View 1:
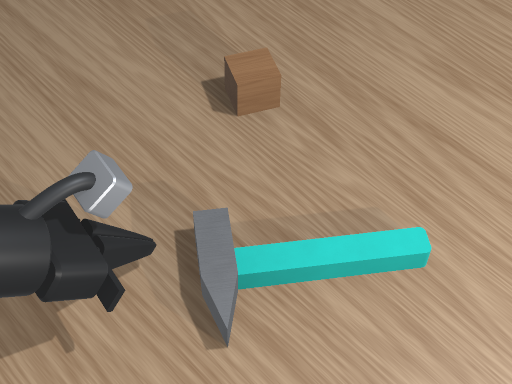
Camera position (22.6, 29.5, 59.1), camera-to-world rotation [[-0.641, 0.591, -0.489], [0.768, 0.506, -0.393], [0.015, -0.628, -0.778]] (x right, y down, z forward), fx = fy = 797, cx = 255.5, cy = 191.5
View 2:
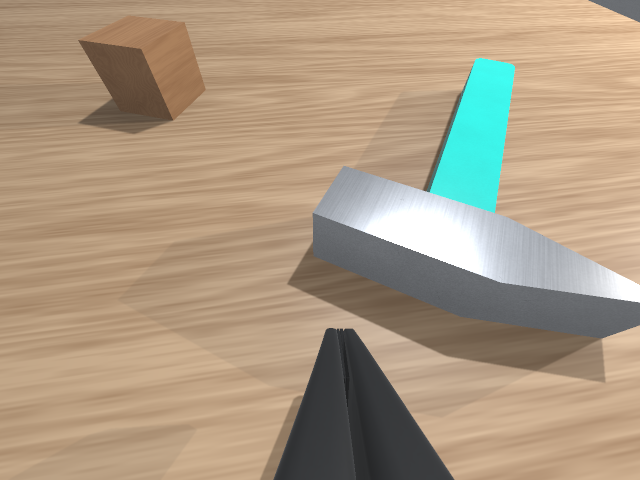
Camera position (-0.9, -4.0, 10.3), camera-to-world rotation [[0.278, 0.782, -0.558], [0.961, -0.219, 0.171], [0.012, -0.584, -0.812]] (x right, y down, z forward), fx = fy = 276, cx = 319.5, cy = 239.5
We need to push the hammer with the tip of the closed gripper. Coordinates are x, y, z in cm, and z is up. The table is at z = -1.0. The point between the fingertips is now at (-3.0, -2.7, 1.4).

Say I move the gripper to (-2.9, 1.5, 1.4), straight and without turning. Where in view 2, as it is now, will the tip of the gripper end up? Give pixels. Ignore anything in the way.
(458, 311)

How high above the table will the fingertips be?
2.4 cm

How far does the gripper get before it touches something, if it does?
All the way
